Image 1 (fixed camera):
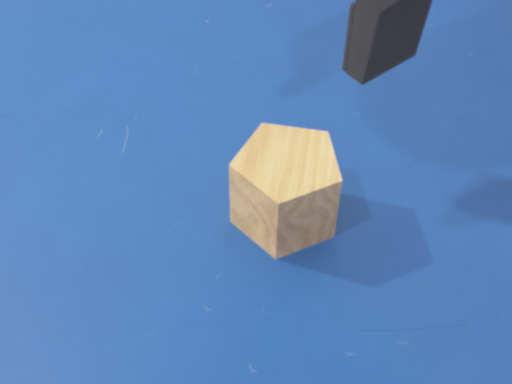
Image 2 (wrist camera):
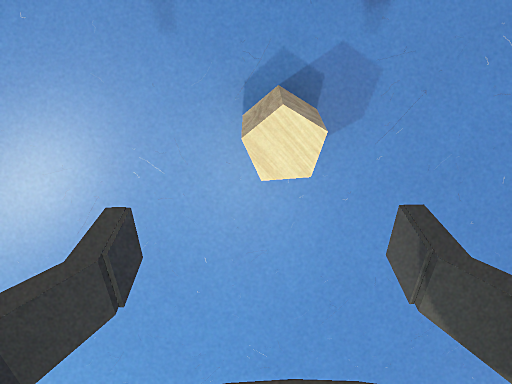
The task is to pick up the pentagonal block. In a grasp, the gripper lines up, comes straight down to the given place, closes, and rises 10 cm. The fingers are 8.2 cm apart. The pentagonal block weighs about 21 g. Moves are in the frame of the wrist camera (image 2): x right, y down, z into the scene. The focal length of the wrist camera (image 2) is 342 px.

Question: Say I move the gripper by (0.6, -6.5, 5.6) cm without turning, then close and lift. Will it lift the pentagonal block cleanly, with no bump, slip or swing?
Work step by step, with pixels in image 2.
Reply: Open fingertips: (189, 85) and (357, 84)
Their height above the table: 1.4 cm
Way in: clear.
The fingers overlap it by 1.8 cm from their tips.
They meet a corner or a slope.
That's too steep for friction to hold.
Answer: No.
